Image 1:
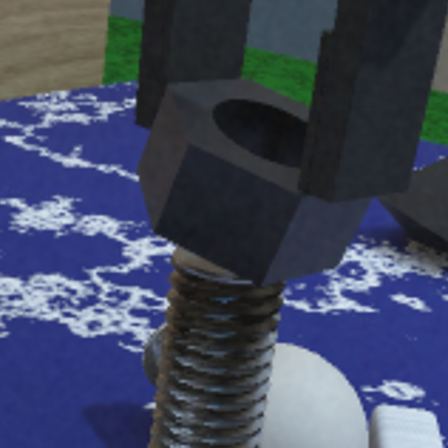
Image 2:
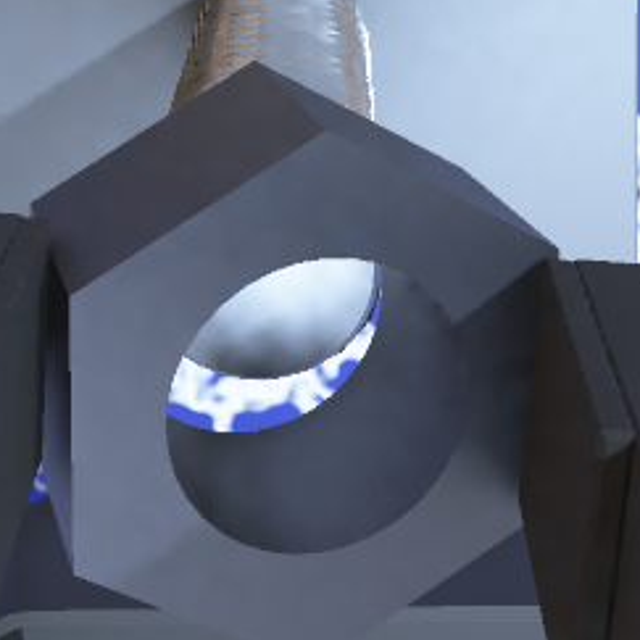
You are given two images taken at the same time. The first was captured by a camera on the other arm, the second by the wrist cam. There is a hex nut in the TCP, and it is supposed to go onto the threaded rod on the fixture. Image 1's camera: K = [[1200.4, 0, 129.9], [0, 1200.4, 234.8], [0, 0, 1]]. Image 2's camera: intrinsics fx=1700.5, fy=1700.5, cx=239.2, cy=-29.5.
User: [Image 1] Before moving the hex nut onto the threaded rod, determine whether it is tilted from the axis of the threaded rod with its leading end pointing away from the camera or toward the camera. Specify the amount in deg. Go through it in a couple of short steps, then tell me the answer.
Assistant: If it were straight, the hex nut would be seen about 72° from end-on
It's seen about 61° from end-on
Its back end leans 72 - 61 = 11° toward the camera, so its leading end points away from the camera
Final answer: away, 11 deg

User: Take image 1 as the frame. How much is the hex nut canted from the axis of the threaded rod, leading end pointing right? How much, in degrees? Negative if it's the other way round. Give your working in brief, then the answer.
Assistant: Leading end at [234, 219]
20 mm back along its center line: [272, 134]
If it were straight, that would be at [248, 121]
The difference has a component of 25.0 px right
At about 5.25 px/mm, that's 25.0 / 5.25 = 4.8 mm
Its back end leans asin(4.8 / 20) = 14° that way, so its leading end points left
Final answer: -14
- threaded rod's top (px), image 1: [230, 256]
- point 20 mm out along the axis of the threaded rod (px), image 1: [243, 160]
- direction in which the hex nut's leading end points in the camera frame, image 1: [-0.31, 0.80, 0.52]
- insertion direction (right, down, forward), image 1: [-0.10, 0.94, 0.33]
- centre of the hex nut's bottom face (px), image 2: [251, 304]
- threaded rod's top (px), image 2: [255, 268]
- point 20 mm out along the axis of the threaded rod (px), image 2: [244, 364]
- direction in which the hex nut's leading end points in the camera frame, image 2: [-0.26, -0.21, 0.94]
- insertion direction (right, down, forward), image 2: [0.05, -0.22, 0.97]
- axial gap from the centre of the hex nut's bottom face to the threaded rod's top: 7.8 mm
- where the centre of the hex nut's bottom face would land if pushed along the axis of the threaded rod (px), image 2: [255, 269]
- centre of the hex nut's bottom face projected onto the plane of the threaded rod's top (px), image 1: [229, 256]

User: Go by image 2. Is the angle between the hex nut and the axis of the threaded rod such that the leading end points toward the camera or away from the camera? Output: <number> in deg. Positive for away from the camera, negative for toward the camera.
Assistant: 2

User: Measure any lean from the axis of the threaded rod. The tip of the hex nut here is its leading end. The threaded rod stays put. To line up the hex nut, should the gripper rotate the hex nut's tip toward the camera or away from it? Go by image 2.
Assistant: Rotate the tip 2° toward the camera.
